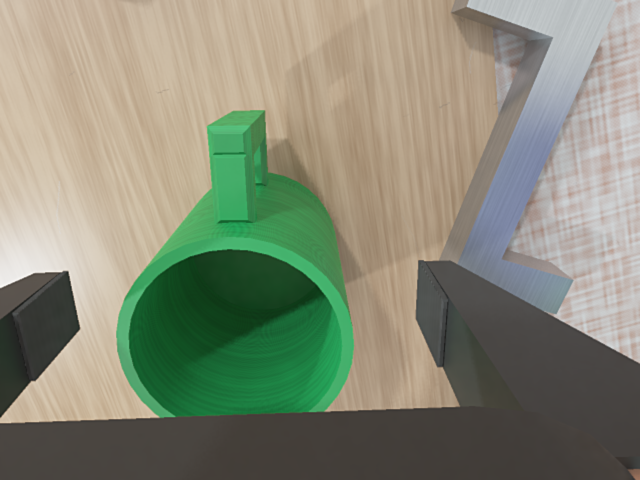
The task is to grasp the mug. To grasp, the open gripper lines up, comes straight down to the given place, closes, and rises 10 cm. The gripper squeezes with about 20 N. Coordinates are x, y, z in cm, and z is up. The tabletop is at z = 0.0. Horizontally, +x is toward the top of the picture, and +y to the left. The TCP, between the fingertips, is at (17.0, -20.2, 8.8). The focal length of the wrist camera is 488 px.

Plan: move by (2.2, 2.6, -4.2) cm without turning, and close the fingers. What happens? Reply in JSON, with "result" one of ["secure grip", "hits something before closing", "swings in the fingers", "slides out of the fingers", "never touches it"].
{"result": "secure grip"}
